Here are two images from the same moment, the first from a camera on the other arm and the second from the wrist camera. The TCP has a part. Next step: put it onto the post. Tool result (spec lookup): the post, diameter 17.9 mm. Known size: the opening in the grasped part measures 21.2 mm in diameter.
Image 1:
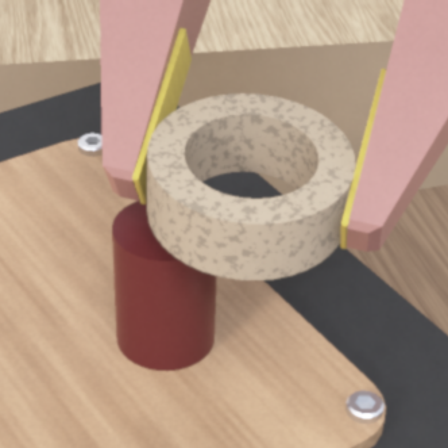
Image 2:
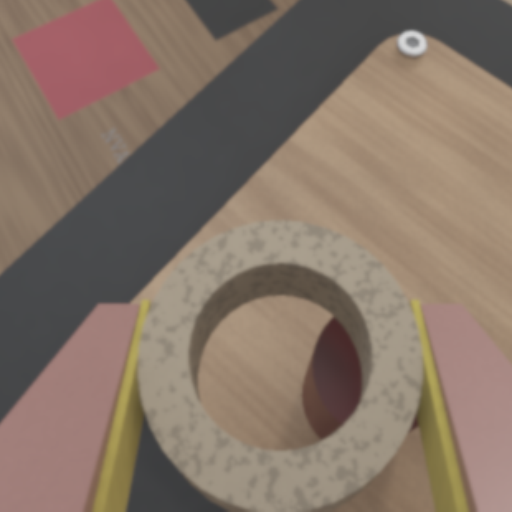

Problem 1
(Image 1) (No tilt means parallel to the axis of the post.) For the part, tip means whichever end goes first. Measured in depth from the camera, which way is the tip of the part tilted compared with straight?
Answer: Away from the camera

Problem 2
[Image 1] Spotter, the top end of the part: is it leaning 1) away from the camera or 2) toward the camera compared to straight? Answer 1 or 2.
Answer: 2

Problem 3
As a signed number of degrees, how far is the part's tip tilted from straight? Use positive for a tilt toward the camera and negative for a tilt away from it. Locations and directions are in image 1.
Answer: -4.1°

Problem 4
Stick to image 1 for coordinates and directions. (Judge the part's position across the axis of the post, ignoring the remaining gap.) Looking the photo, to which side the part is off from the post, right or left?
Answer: Right

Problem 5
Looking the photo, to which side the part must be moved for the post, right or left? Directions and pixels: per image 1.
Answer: Left

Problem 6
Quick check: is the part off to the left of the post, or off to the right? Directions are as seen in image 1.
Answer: It's off to the right.

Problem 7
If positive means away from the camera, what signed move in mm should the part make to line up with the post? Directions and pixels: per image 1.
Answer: +1.5 mm

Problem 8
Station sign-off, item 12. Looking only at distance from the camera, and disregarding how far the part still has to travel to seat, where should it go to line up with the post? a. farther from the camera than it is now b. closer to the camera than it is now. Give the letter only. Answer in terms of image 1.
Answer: a
